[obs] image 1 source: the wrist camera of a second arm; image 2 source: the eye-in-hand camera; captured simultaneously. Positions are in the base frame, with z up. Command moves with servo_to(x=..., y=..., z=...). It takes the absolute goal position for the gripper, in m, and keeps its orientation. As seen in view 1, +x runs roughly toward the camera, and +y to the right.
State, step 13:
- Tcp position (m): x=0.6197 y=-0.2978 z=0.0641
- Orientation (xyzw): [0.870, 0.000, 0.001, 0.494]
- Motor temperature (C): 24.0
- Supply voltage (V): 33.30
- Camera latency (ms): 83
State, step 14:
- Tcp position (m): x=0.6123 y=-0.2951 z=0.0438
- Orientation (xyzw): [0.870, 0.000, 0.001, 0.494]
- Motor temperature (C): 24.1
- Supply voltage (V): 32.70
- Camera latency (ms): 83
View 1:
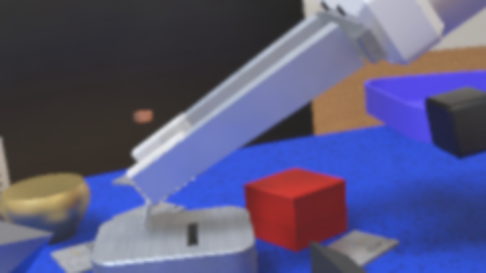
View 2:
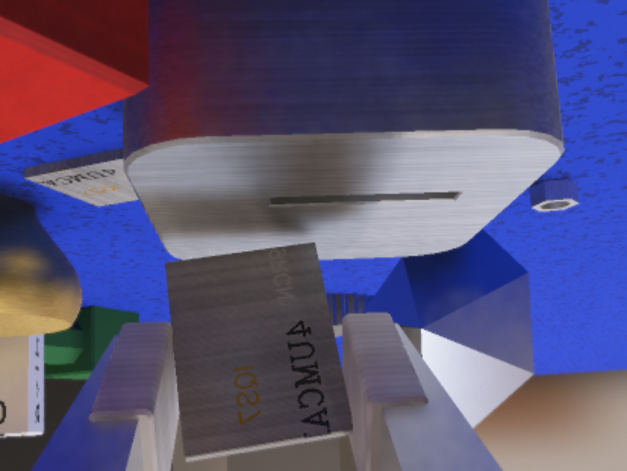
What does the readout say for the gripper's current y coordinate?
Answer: -0.2951 m
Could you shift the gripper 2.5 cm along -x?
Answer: servo_to(x=0.5873, y=-0.2951, z=0.0438)
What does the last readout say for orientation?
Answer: [0.870, 0.000, 0.001, 0.494]
